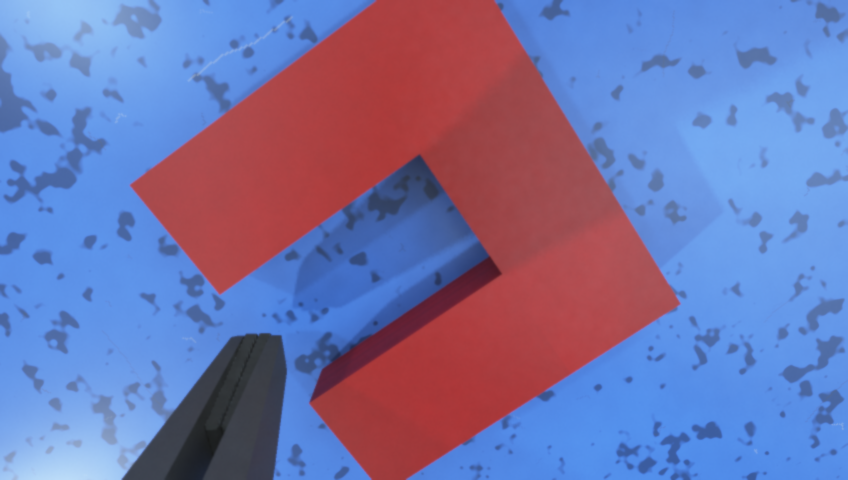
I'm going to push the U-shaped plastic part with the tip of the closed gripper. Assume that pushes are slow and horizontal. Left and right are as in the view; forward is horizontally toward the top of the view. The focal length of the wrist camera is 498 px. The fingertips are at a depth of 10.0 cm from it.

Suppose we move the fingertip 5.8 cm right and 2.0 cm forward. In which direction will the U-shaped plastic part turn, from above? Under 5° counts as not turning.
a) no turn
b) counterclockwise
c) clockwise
b

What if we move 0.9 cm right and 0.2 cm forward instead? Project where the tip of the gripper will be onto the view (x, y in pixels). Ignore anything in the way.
(308, 339)
